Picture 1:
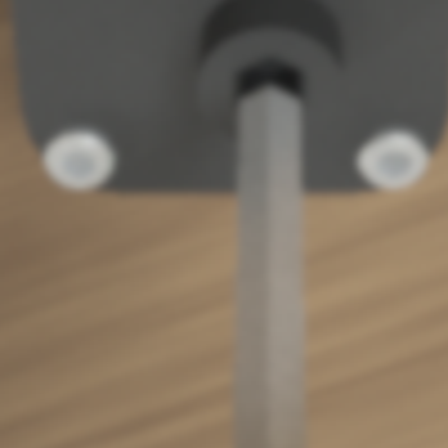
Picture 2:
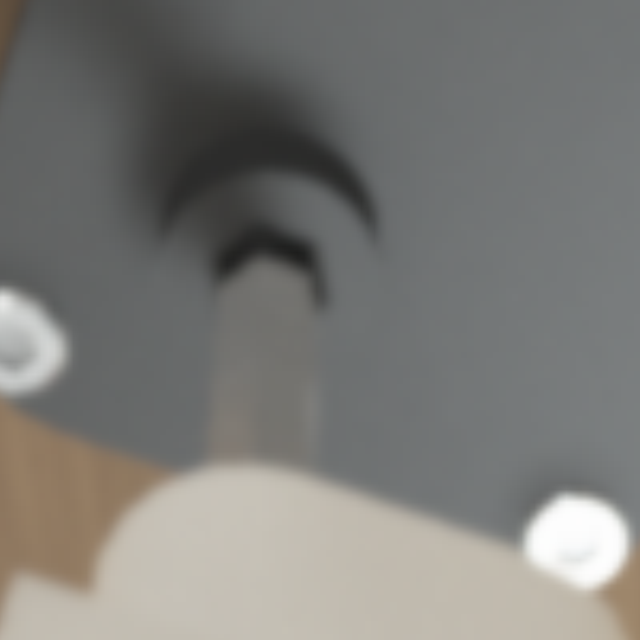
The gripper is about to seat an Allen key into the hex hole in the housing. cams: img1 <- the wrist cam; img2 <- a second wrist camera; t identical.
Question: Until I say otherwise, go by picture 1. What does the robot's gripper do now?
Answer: It's lined up and straight, so push it straight in.
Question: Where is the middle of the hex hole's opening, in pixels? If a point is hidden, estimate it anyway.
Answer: (270, 90)
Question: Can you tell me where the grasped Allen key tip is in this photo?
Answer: (269, 112)
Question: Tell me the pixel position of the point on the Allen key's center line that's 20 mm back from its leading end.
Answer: (269, 258)
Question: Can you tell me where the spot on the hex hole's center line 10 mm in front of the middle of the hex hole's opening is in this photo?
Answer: (270, 157)
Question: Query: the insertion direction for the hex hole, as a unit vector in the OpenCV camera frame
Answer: [0.00, -0.58, 0.81]
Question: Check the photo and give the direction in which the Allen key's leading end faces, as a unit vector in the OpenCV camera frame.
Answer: [0.00, -0.58, 0.81]
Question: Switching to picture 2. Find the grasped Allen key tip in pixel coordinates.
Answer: (268, 303)
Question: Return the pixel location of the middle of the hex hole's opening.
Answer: (268, 281)
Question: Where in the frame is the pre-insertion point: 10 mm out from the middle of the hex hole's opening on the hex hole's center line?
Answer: (266, 352)
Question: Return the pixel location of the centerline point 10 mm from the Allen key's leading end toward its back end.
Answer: (266, 376)
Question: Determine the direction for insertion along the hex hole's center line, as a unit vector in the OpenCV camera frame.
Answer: [0.00, -0.58, 0.82]
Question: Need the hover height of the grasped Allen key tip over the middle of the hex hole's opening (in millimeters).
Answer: 3
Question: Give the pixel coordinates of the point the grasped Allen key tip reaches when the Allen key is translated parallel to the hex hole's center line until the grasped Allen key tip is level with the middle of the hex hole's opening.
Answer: (269, 280)
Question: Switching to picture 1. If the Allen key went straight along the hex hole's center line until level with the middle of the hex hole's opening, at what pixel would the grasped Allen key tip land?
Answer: (269, 90)
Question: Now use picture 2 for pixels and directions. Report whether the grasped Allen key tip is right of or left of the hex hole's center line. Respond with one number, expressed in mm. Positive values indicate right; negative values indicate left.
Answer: 0
